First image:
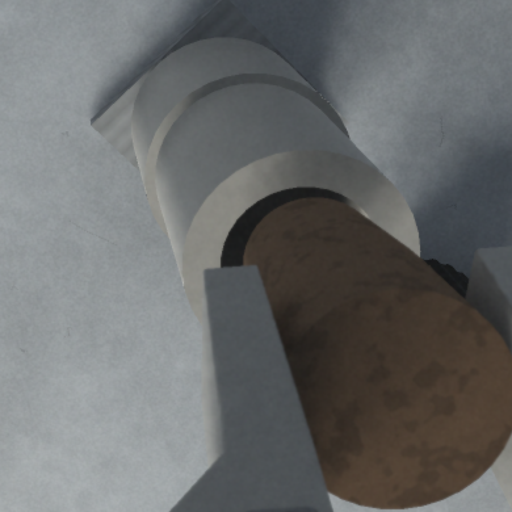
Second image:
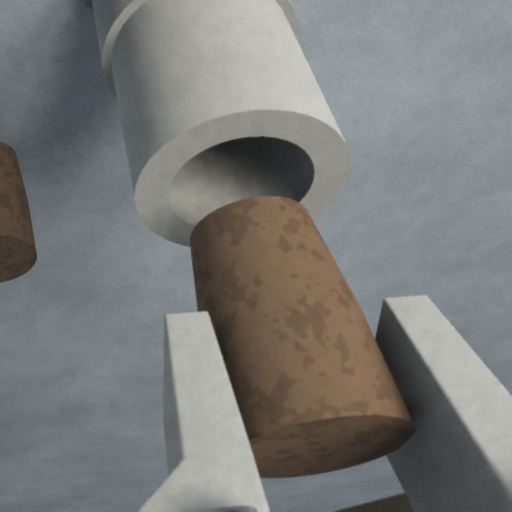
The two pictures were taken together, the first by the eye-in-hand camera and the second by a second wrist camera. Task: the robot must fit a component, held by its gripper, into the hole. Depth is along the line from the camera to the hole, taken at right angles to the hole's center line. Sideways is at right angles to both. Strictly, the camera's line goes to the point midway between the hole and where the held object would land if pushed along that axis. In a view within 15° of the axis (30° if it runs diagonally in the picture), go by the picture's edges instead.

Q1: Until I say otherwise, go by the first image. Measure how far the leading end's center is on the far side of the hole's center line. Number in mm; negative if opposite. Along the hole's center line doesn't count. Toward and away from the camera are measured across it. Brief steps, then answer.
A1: The first image: leading end at (312, 263), hole at (301, 262)
The second image: leading end at (249, 231), hole at (240, 186)
Let g be the gap along the axis, d the offset away from the first image's camera, and s the offset to the right in the first image
s ≈ 1.4 mm
In the first image it looks 0.9 mm out along the axis: 0.52 g + 0.86 d - 0.01 s = 0.9
In the second image it looks 7.6 mm out along the axis: 0.79 g - 0.6 d + 0.09 s = 7.6
Solving: g = 7.0 mm, d = -3.2 mm
Final answer: -3.2
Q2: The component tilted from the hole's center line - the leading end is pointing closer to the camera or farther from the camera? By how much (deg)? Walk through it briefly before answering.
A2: Leading end at (312, 263)
30 mm back along its center line: (380, 373)
If it were straight, that would be at (388, 388)
The difference has a component of 16.1 px closer to the camera
At about 7.73 px/mm, that's 16.1 / 7.73 = 2.1 mm
Its back end leans asin(2.1 / 30) = 4° that way, so its leading end points farther from the camera
Final answer: farther, 4°
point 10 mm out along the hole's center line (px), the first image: (320, 295)
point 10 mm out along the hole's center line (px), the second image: (255, 233)
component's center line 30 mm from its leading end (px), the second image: (305, 409)
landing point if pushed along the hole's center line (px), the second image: (239, 199)
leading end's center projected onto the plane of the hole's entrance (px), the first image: (299, 241)
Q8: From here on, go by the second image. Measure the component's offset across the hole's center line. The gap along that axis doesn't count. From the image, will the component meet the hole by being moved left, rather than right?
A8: No
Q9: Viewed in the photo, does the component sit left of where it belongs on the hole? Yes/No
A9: Yes
